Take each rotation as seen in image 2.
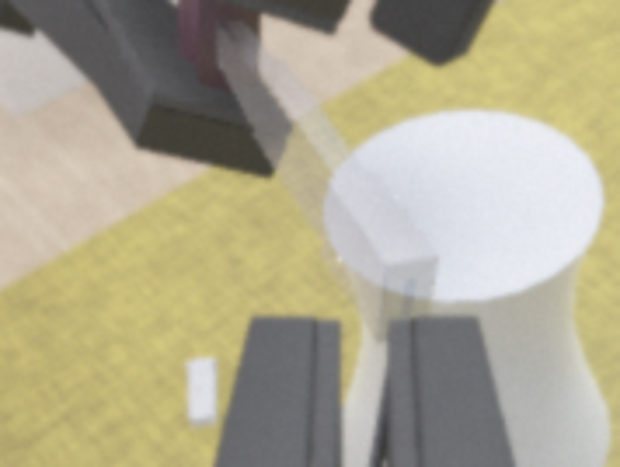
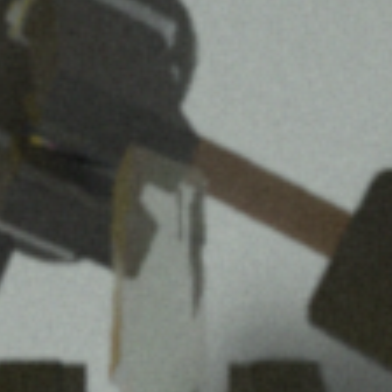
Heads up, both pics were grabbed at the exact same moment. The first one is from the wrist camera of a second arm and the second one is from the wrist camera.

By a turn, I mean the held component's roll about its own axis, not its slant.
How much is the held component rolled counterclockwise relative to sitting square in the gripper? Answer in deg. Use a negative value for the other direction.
-22.0

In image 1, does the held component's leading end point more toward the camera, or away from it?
Toward
